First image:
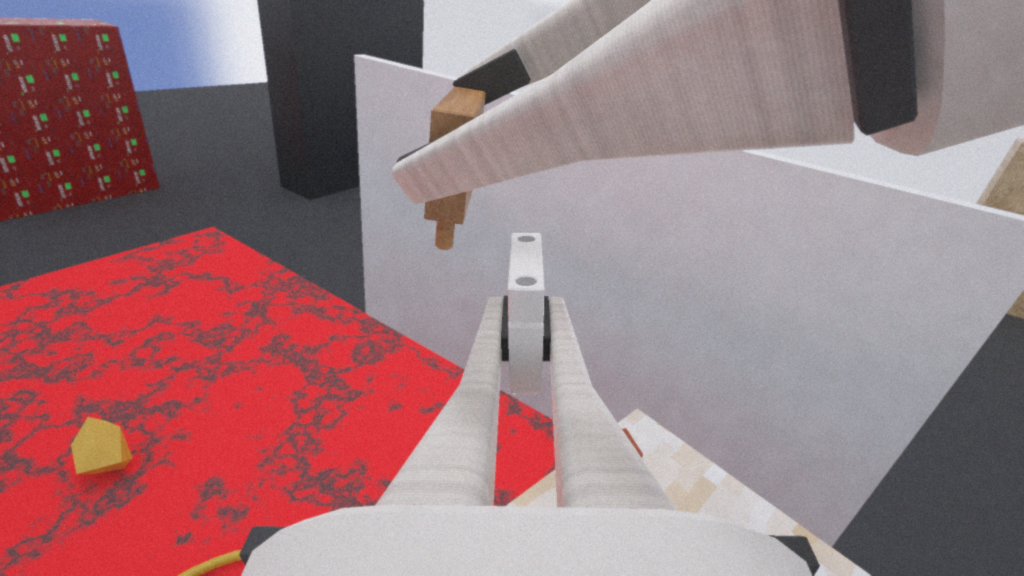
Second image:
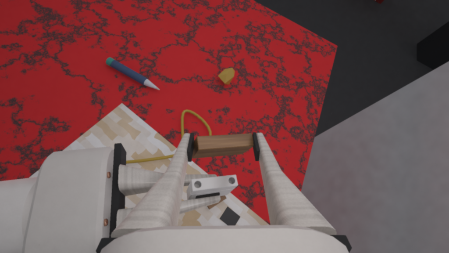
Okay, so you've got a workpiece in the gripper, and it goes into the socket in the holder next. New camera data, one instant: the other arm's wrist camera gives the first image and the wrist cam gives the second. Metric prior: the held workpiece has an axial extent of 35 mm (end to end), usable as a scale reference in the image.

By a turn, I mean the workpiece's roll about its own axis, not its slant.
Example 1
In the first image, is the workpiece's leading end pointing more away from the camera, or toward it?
away

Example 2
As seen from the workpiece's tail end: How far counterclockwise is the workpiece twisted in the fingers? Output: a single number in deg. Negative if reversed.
8
